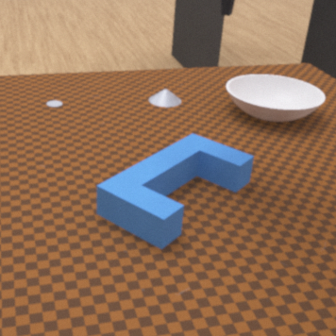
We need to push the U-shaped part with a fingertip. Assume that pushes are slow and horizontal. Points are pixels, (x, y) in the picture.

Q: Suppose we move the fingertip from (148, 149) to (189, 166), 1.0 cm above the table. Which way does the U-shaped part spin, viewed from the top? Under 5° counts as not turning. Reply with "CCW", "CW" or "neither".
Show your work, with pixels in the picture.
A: In the picture, it goes mostly right.
The center of mass is at (171, 180).
The push's line passes above the center of mass.
Pushing right, above the center of mass, turns it clockwise.
Answer: CW
